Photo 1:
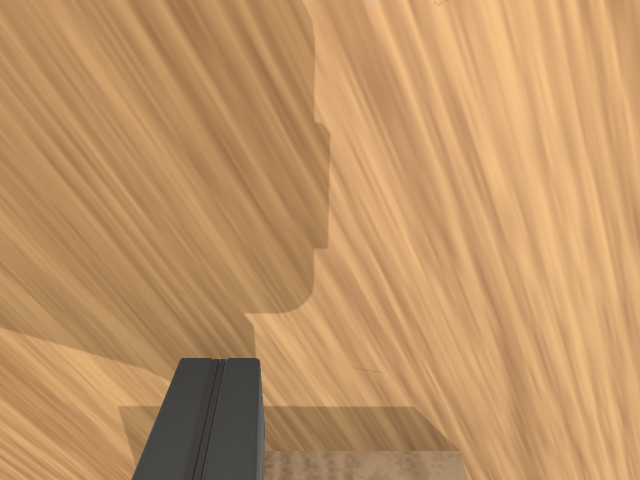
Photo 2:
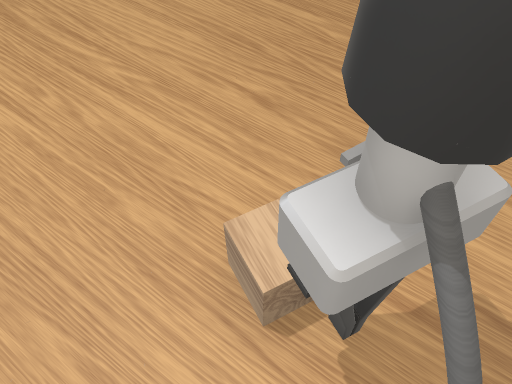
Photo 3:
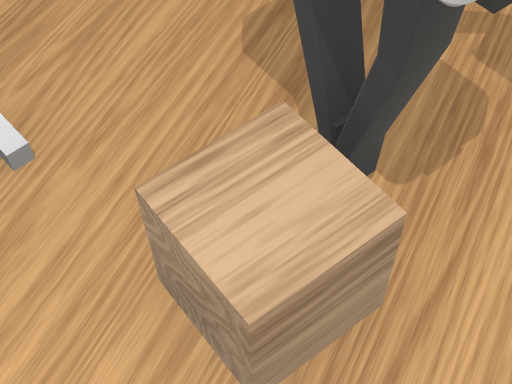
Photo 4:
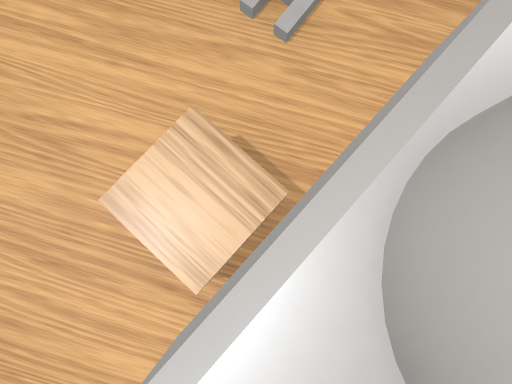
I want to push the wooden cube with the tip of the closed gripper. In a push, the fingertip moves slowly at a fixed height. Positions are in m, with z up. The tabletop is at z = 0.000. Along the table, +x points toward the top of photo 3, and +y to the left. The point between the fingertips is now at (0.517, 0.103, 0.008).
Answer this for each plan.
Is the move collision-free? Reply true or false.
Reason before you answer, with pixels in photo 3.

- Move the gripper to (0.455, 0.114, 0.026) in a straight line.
Path of the gripper's tip: (346, 170) to (333, 272)
Height above the table: 0.008 m to 0.026 m
After 0.027 m, a finger hits the wooden cube at (314, 129).
Answer: false
